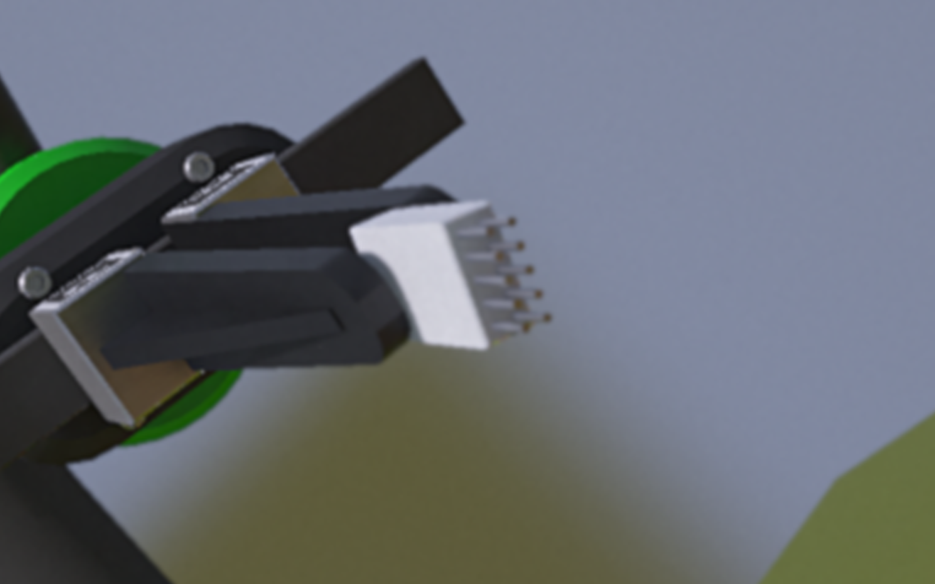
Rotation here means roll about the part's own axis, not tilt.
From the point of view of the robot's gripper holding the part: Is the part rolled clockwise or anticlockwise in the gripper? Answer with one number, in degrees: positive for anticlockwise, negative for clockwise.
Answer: 13

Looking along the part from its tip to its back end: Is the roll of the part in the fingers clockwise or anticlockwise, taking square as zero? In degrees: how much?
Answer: 13° clockwise
